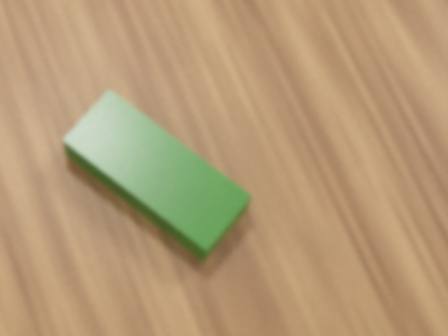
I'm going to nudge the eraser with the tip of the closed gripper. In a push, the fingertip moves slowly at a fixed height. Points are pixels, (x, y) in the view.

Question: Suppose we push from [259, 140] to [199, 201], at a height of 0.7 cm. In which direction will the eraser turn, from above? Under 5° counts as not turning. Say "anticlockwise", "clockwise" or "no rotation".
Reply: clockwise
